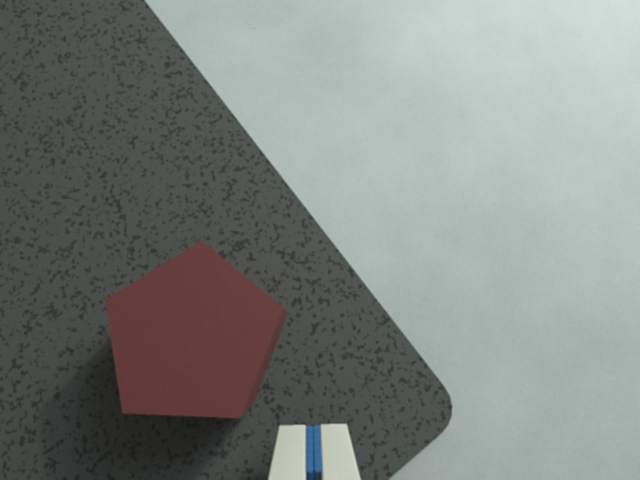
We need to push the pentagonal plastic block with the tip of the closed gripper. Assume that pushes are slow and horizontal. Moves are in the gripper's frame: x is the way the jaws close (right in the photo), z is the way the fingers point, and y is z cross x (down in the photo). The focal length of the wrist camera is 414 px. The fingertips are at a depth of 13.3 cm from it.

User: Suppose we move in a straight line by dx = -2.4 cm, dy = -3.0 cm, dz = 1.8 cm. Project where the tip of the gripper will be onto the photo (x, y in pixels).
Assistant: [240, 336]

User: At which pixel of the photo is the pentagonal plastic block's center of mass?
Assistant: [202, 333]

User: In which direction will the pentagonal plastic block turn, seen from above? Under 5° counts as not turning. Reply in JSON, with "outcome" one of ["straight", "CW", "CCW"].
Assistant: {"outcome": "CCW"}
